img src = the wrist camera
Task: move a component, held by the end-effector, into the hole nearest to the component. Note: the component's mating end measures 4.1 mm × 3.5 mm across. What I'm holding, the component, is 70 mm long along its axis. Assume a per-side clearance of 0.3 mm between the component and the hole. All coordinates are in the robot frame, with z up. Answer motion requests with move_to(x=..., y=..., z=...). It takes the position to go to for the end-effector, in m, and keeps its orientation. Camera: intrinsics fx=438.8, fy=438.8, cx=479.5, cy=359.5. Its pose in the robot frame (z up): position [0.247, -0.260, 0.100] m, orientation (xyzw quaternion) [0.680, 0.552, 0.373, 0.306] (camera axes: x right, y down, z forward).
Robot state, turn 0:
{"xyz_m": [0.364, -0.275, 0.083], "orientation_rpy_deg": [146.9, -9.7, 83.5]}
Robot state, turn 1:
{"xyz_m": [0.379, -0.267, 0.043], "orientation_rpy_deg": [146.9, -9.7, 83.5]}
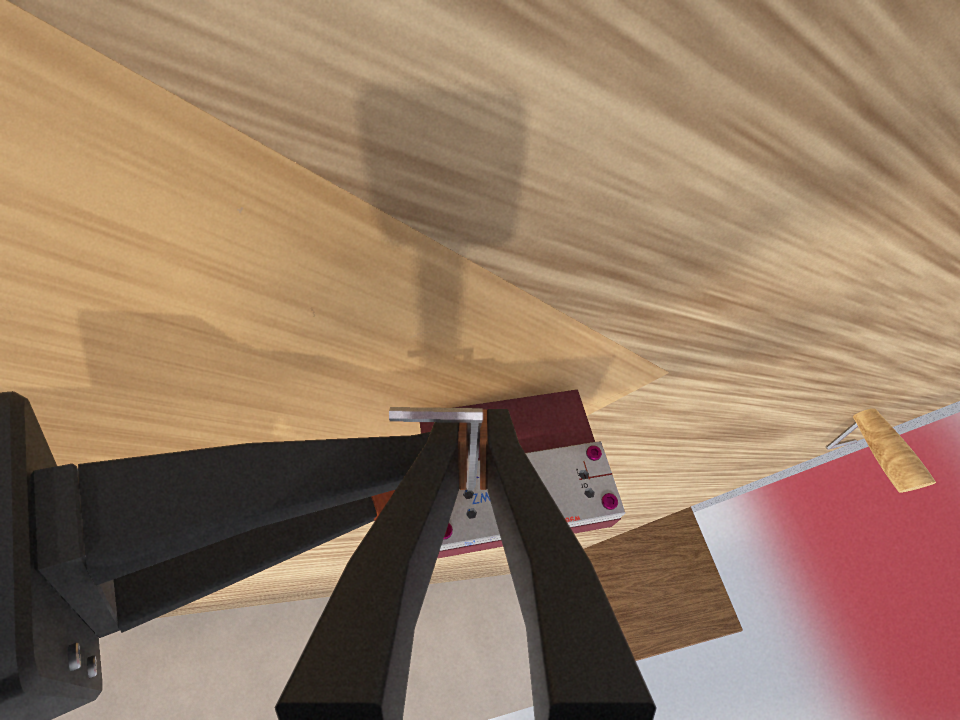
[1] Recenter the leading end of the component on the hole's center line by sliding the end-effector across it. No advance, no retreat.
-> move_to(x=0.379, y=-0.268, z=0.043)

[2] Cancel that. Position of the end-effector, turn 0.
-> [0.364, -0.275, 0.083]

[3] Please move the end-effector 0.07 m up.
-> move_to(x=0.379, y=-0.267, z=0.113)
